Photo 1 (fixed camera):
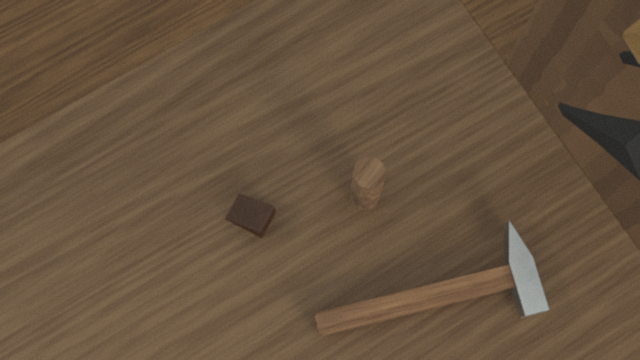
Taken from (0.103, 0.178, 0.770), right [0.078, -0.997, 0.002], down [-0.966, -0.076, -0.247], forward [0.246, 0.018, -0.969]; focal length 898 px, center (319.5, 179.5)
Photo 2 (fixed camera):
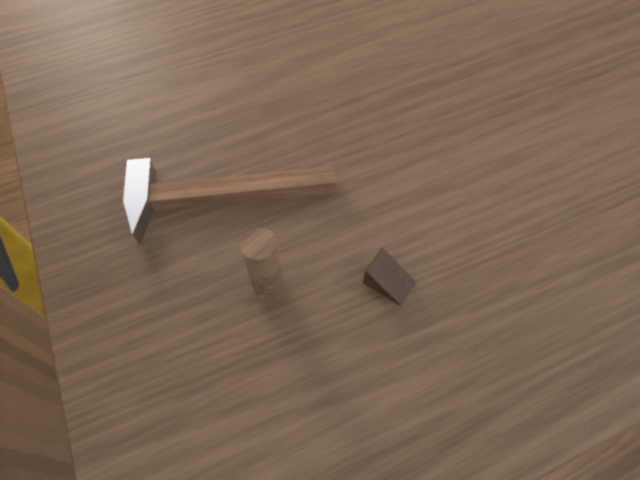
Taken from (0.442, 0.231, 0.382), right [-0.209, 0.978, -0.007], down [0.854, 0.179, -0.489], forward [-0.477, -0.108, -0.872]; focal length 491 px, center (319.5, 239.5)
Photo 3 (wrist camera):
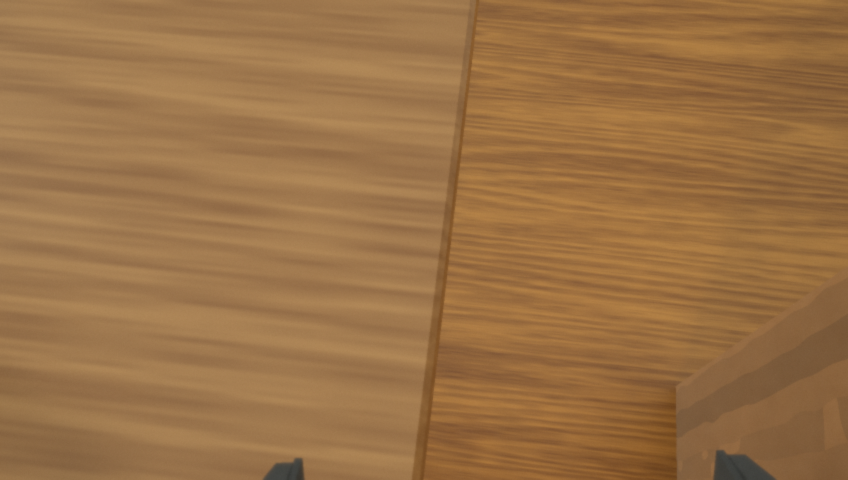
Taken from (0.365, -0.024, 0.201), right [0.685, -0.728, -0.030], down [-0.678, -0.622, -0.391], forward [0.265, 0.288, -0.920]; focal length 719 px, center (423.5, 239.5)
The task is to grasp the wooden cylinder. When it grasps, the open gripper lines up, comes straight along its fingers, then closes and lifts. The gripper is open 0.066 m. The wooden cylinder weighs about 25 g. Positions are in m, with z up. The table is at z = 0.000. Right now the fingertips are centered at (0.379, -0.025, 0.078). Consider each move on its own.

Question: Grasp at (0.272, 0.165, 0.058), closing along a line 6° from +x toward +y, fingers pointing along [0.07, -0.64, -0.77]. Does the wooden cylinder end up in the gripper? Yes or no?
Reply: No

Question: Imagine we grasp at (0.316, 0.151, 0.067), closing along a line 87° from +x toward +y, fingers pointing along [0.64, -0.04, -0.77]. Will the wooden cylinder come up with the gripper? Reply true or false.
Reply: false

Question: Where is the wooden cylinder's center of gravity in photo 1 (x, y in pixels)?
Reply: (367, 184)

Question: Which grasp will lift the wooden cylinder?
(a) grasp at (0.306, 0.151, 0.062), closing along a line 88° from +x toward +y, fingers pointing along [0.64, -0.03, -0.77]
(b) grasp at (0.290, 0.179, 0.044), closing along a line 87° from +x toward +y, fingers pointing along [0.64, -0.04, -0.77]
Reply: (a)

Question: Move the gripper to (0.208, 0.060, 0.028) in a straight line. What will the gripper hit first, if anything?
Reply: Nothing

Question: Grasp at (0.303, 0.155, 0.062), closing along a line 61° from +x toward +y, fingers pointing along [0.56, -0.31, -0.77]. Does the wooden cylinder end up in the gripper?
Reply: Yes

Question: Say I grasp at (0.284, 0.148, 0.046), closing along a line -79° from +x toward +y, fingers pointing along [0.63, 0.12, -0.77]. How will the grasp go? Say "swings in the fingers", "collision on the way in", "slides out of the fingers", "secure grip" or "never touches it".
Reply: secure grip

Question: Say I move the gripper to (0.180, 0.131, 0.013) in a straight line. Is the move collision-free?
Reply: No

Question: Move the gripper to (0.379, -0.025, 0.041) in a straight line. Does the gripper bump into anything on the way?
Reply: No

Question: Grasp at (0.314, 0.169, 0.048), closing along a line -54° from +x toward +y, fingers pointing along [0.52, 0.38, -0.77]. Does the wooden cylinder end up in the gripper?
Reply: Yes

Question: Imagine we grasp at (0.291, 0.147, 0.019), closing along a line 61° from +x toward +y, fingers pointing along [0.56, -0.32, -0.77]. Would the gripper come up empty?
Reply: No.

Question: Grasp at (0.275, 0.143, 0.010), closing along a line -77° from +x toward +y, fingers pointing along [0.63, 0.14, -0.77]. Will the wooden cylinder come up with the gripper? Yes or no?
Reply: No

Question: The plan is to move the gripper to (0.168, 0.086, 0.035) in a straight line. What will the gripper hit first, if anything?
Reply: Nothing
